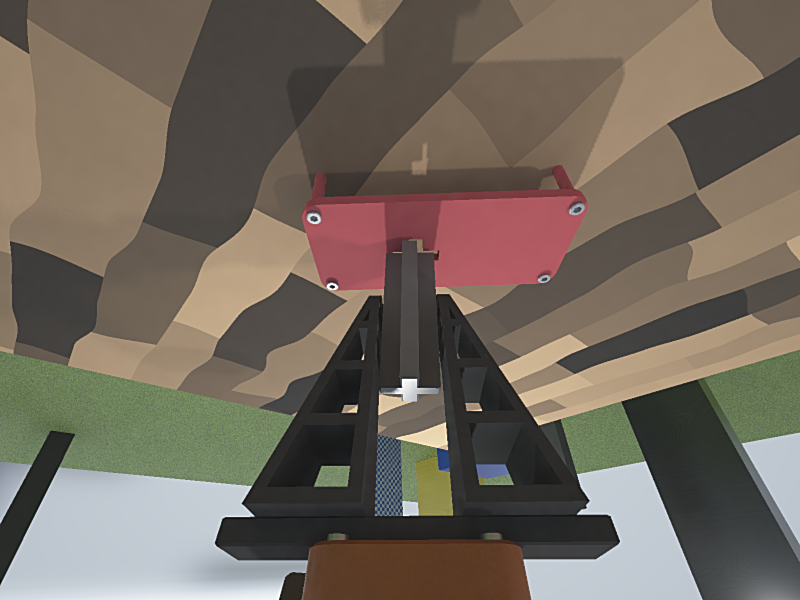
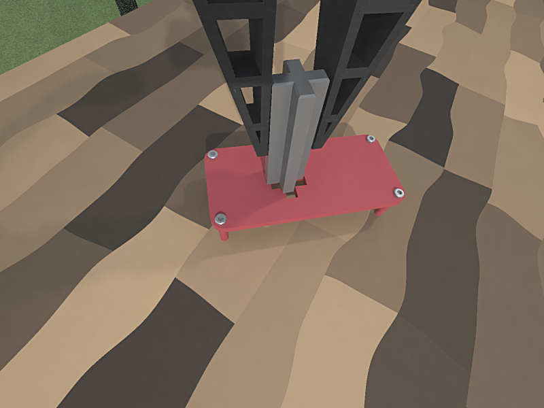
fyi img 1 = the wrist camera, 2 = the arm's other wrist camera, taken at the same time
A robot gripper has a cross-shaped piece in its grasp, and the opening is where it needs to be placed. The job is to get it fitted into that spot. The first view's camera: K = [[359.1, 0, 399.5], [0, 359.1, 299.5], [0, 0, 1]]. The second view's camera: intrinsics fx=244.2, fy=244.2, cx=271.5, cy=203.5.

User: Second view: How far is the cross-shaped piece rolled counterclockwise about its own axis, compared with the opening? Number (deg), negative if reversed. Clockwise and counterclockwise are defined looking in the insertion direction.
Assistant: 1
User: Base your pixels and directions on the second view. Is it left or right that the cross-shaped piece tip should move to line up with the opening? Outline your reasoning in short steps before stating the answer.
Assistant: Tip at (283, 177), opening at (288, 182)
Gap along the axis ≈ 2.1 mm
Pushed straight in, it lands at (283, 179)
Its miss has a component of 5.9 px left
Scale that way ≈ 1.67 px/mm
Offset = 5.9 / 1.67 = 3.5 mm
Answer: right
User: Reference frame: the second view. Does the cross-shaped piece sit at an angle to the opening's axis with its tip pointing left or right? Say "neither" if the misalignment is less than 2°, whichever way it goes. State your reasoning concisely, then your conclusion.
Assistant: Tip at (283, 177)
50 mm back along its center line: (294, 109)
If it were straight, that would be at (299, 108)
The difference has a component of 5.2 px left
At about 2.41 px/mm, that's 5.2 / 2.41 = 2.2 mm
Its back end leans asin(2.2 / 50) = 3° that way, so its tip points right
Answer: right
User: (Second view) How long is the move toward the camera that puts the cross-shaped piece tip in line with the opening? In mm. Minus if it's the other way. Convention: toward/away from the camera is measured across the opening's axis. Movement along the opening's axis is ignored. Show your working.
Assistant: The second view: tip at (283, 177), opening at (288, 182)
The first view: tip at (409, 256), opening at (415, 256)
Let g be the gap along the axis, d the offset away from the second view's camera, and s the offset to the right in the second view
s ≈ -3.5 mm
In the second view it looks 1.9 mm out along the axis: 0.57 g + 0.82 d + 0.02 s = 1.9
In the first view it looks -0.2 mm out along the axis: 0.73 g - 0.6 d + 0.34 s = -0.2
Solving: g = 2.1 mm, d = 0.9 mm
Answer: 0.9
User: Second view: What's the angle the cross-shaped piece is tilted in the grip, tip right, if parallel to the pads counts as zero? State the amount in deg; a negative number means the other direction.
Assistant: 1
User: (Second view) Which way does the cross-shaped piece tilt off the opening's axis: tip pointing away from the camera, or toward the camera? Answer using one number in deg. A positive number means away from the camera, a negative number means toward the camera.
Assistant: 1
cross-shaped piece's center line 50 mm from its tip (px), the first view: (409, 353)
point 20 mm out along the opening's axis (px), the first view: (418, 290)
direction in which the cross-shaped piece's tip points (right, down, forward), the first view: [0.02, -0.80, 0.60]
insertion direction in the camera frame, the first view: [-0.03, -0.80, 0.60]
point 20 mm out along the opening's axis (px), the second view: (294, 161)
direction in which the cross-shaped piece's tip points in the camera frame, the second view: [-0.05, 0.47, 0.88]
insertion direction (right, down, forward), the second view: [-0.09, 0.48, 0.87]
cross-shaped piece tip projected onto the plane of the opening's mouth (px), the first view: (409, 253)
